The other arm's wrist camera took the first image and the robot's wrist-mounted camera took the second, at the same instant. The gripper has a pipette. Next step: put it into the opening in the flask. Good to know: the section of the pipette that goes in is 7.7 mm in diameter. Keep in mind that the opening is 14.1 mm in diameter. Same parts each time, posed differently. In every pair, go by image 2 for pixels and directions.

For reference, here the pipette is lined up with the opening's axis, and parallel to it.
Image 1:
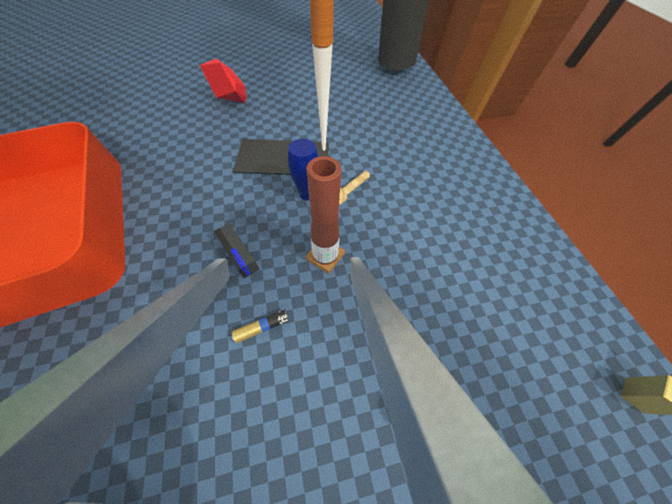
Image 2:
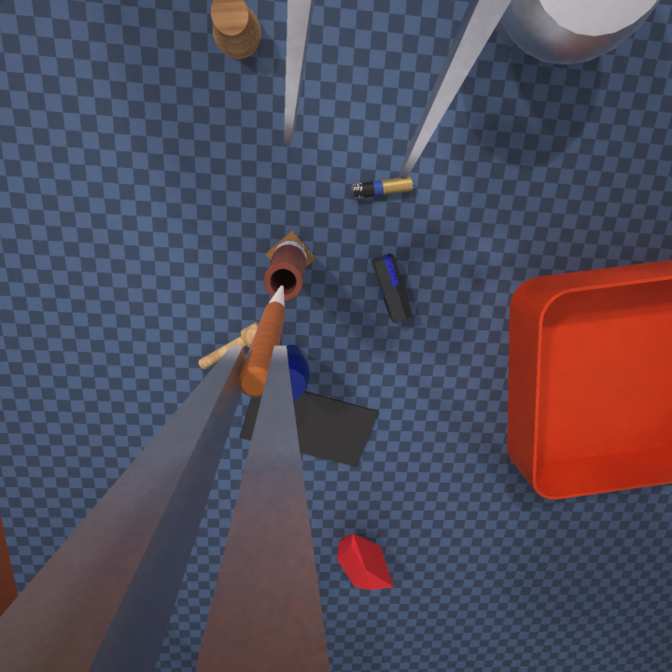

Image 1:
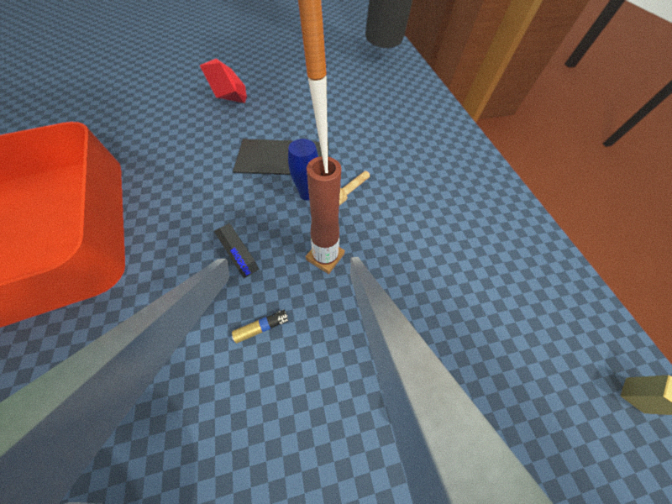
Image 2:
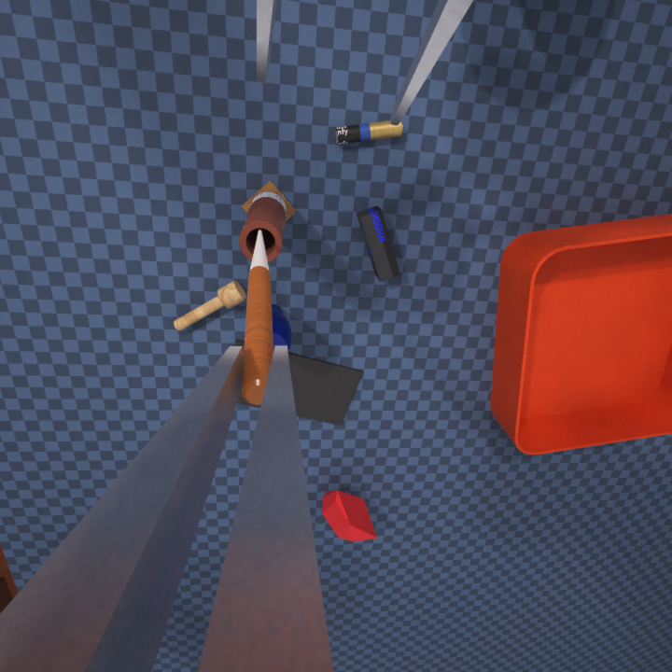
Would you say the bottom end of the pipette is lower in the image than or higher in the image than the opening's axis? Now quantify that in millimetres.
higher, 6 mm

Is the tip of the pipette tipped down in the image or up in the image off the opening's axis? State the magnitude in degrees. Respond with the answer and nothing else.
up, 8 degrees

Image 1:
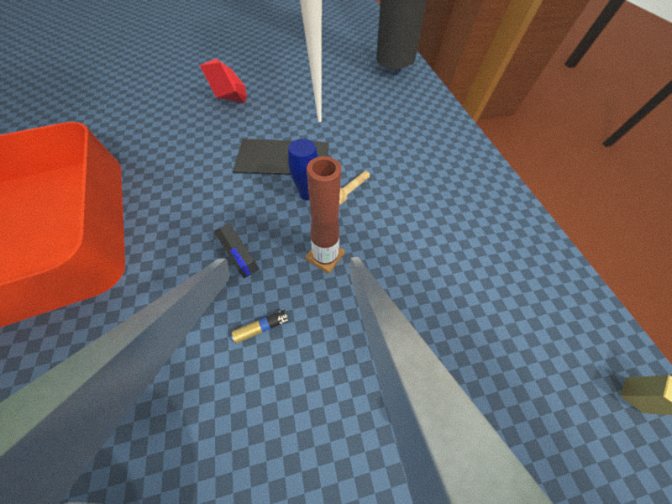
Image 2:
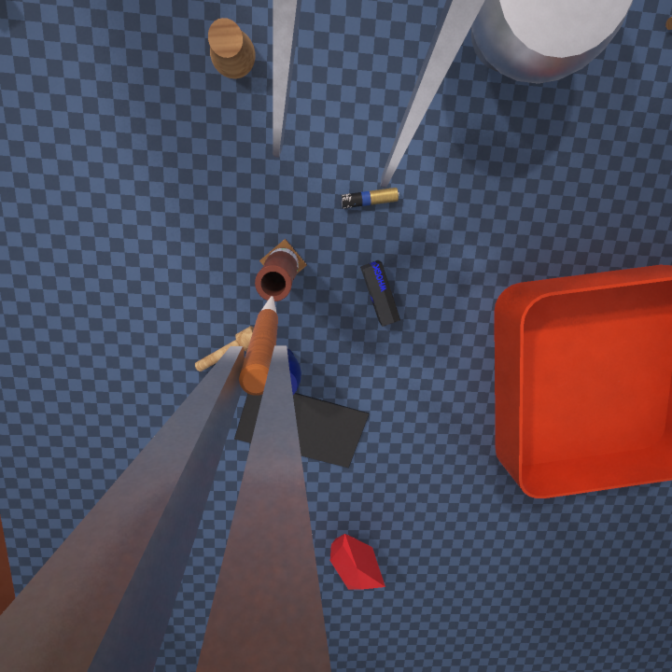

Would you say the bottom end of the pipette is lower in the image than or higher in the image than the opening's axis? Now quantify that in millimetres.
lower, 3 mm

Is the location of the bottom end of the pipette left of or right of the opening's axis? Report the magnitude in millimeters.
right, 1 mm

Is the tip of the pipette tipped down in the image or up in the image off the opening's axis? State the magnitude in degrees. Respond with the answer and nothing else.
down, 1 degree

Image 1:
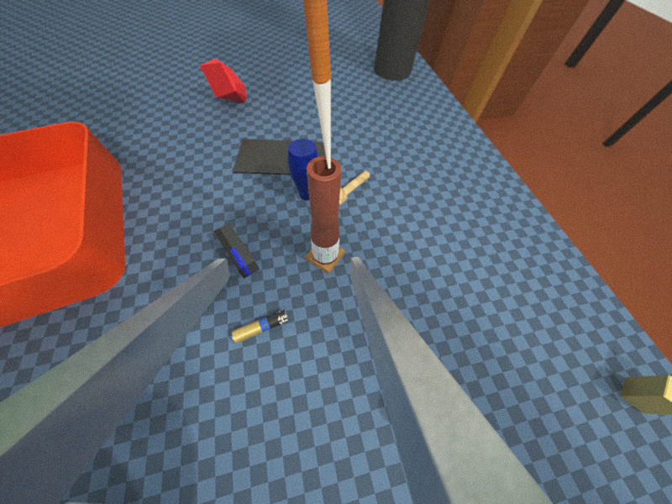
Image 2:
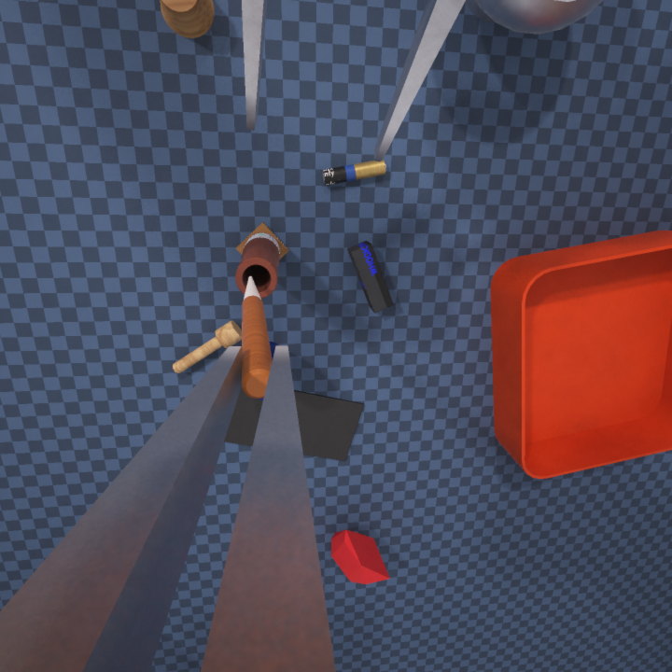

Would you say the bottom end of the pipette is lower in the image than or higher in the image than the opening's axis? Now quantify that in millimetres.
higher, 1 mm

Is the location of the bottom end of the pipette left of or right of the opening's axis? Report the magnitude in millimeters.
left, 3 mm

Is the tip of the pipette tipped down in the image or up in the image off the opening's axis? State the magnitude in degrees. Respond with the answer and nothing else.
up, 1 degree

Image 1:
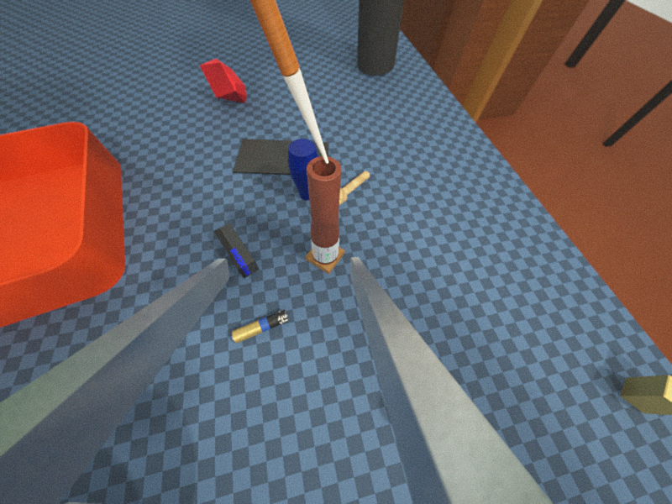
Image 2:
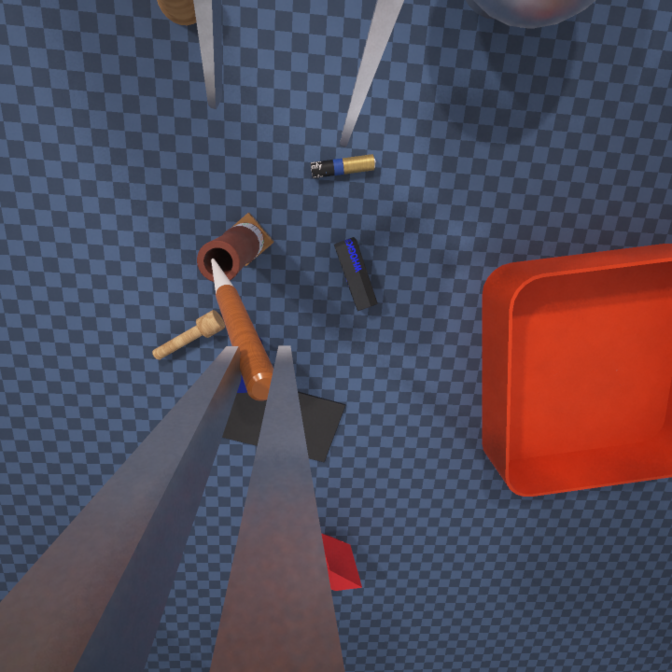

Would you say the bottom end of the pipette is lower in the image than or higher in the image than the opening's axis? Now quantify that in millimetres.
higher, 2 mm

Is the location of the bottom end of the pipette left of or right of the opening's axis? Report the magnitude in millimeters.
left, 1 mm

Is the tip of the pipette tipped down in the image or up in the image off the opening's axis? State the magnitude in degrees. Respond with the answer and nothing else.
up, 7 degrees

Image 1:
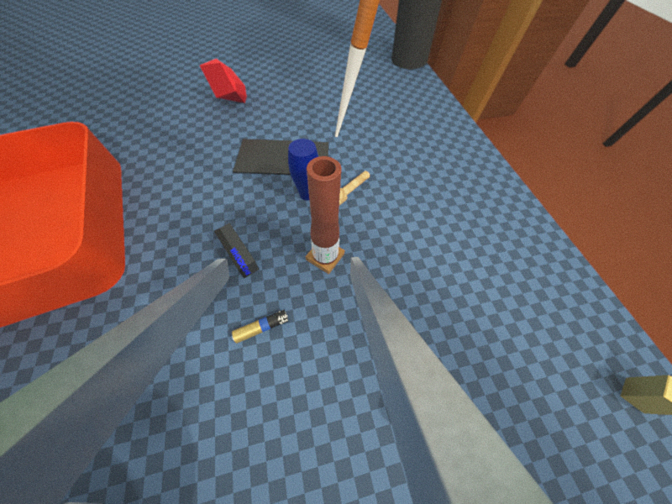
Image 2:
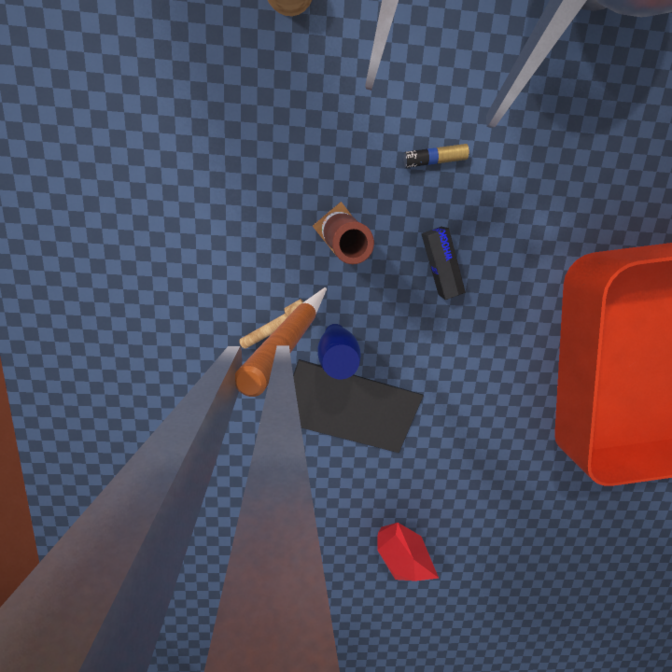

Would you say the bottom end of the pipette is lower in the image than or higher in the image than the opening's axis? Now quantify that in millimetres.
lower, 22 mm

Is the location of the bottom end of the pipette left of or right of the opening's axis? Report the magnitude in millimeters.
left, 14 mm

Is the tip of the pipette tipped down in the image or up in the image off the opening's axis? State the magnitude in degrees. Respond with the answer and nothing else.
down, 1 degree
